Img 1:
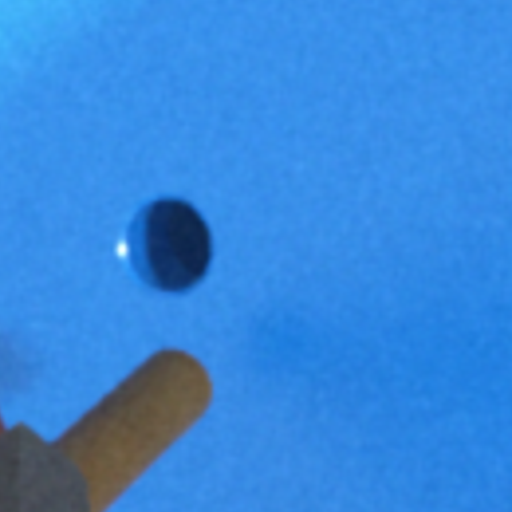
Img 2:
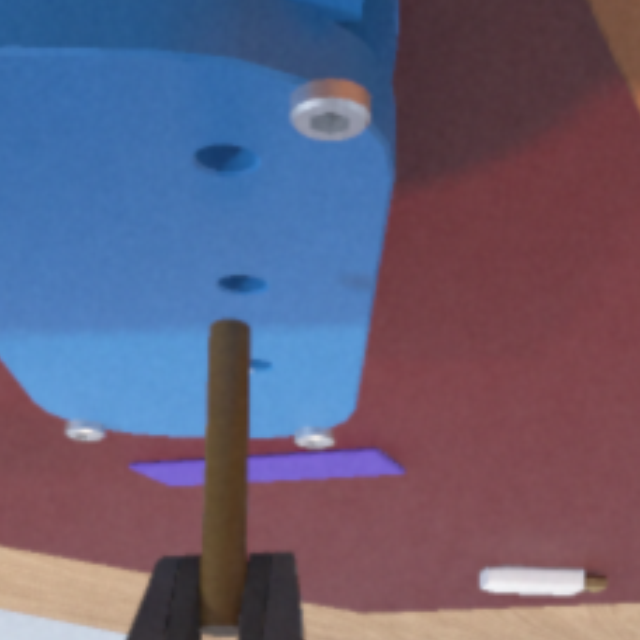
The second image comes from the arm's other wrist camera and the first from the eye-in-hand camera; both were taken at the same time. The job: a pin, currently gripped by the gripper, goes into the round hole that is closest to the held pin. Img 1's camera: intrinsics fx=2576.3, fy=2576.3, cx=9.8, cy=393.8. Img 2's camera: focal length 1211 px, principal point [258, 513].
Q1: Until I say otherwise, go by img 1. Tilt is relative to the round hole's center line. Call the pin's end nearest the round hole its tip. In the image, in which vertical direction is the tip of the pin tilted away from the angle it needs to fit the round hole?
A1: Up
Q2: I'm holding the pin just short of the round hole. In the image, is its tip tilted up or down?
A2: Up
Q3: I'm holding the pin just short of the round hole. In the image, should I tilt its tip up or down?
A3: Down
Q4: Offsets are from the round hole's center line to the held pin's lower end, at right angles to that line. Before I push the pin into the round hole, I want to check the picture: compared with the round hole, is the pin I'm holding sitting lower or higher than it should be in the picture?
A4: lower
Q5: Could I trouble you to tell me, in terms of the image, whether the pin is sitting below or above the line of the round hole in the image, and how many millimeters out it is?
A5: Below, 6.9 mm
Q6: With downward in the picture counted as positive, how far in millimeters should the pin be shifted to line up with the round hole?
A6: -6.9 mm
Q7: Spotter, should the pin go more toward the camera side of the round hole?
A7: No
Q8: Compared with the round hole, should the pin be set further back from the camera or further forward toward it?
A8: Further back
